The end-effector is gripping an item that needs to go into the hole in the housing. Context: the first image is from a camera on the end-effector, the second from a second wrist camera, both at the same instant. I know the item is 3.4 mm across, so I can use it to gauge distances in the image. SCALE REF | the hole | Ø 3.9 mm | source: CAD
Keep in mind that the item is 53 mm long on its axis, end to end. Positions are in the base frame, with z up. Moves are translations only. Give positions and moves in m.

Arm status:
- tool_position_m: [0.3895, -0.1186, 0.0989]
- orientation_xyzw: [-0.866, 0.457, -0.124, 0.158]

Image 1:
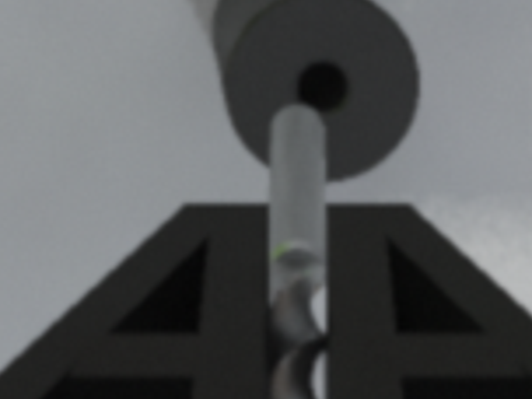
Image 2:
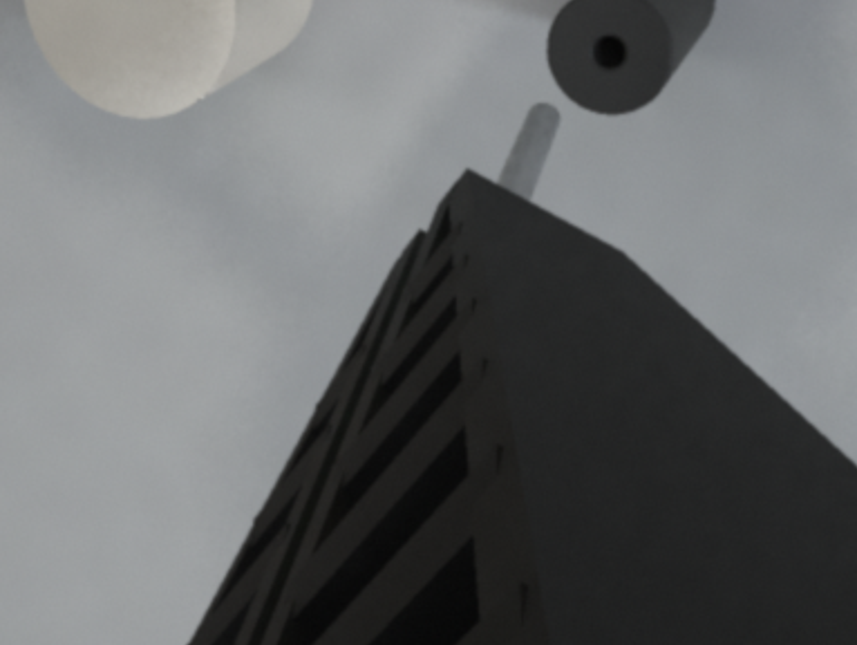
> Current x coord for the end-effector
0.3895
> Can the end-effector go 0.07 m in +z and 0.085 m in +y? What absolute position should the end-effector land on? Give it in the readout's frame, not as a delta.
[0.3895, -0.0336, 0.1689]
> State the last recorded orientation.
[-0.866, 0.457, -0.124, 0.158]
